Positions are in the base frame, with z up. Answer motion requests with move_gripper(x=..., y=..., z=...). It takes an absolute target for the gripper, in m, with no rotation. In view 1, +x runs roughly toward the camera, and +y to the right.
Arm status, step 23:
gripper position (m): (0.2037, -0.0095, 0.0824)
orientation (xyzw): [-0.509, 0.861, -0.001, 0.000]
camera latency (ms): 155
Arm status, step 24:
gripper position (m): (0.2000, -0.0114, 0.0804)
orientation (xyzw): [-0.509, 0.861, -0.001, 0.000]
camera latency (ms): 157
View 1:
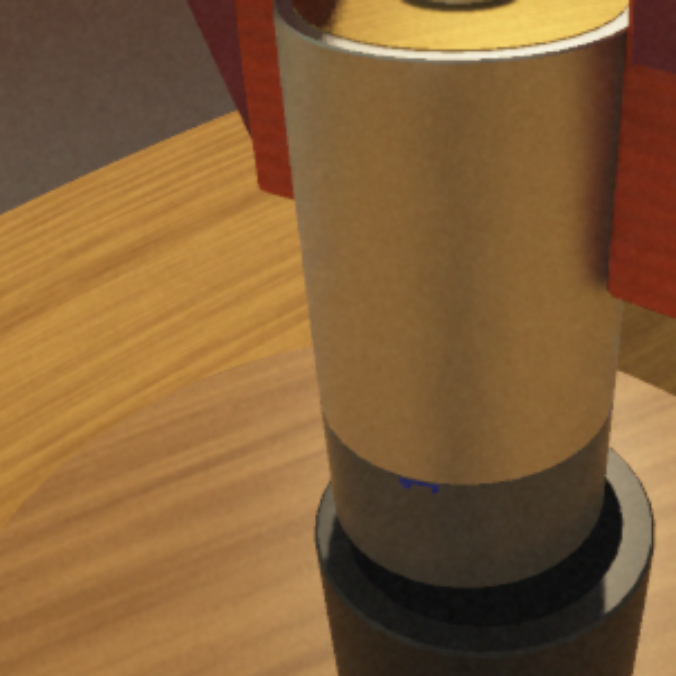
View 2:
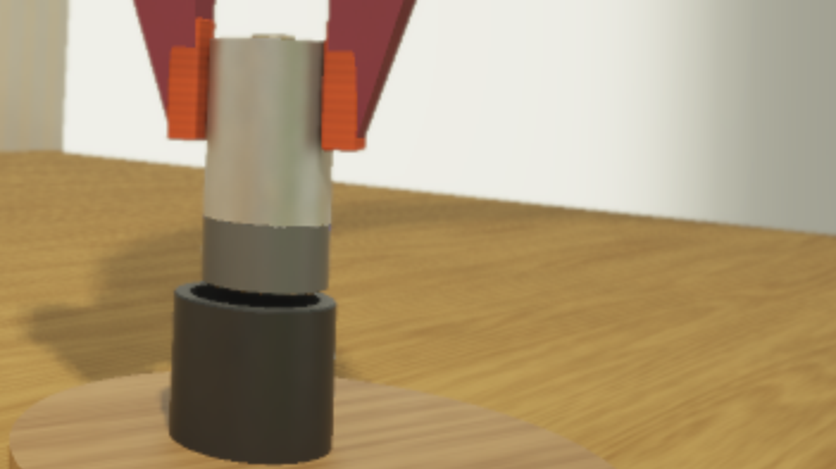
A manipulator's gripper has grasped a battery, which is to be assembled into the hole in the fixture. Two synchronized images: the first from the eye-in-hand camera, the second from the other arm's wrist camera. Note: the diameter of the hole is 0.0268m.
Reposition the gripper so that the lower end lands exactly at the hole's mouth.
move_gripper(x=0.2016, y=-0.0098, z=0.0778)

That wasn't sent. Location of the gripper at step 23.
(0.2037, -0.0095, 0.0824)

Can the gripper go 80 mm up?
move_gripper(x=0.2000, y=-0.0114, z=0.1604)
